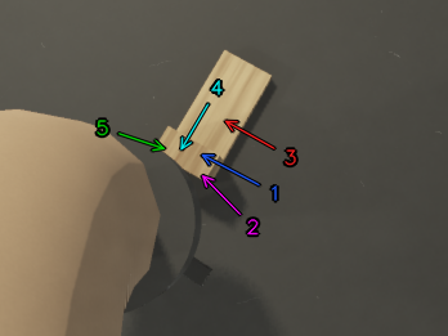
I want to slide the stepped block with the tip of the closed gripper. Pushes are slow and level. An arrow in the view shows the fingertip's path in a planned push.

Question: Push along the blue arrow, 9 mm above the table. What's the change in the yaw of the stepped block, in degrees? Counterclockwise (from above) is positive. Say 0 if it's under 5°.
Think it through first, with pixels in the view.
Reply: The push goes from (259, 184) to (202, 155).
In the view, it goes mostly left.
The center of mass is at (206, 132).
The push's line passes below the center of mass.
Pushing left, below the center of mass, turns it clockwise.
Answer: -28
